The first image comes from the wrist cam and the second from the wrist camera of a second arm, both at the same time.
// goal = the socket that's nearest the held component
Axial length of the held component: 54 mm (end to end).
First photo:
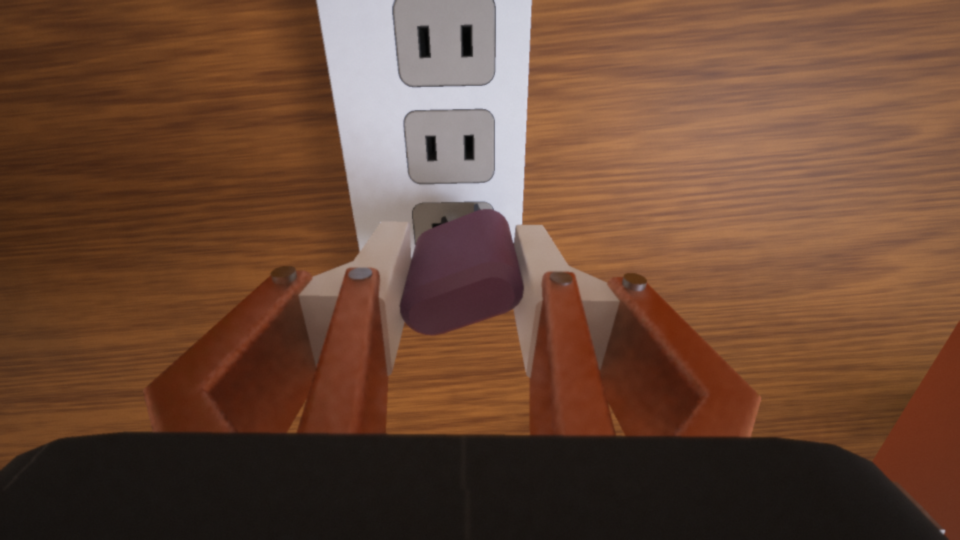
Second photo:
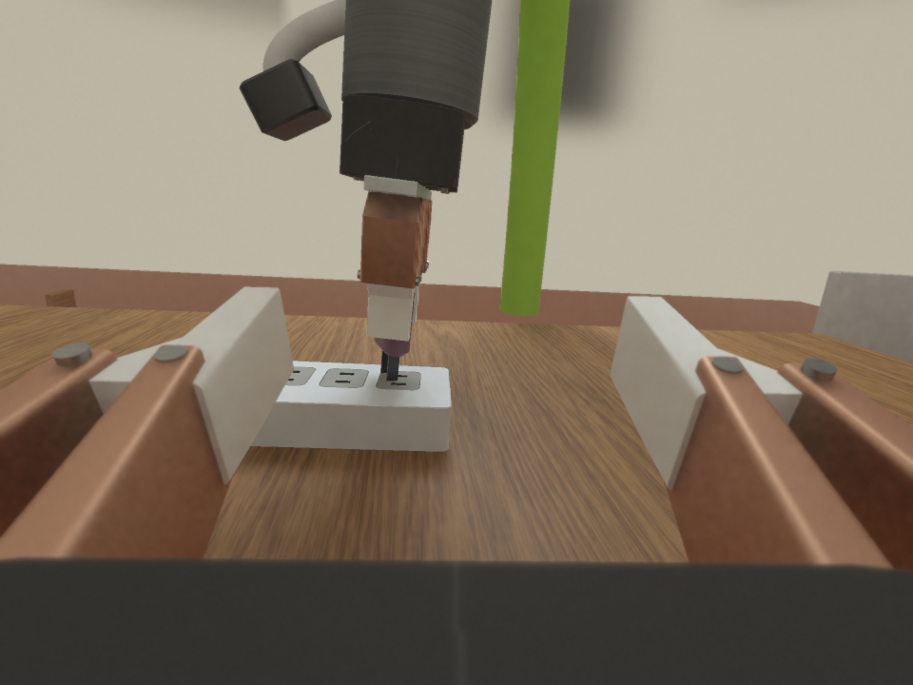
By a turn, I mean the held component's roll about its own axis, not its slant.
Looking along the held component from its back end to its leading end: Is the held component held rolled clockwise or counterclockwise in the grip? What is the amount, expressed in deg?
Counterclockwise, 24 deg
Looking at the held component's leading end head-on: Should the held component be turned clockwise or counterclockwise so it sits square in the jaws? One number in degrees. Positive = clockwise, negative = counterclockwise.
-24
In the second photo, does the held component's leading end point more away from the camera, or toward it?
Away
